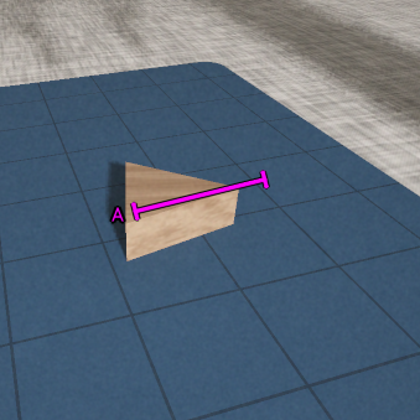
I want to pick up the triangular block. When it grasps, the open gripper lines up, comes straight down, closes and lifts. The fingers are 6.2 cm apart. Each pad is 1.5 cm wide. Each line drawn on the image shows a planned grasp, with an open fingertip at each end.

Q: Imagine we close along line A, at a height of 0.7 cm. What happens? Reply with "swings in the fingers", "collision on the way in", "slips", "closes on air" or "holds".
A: collision on the way in
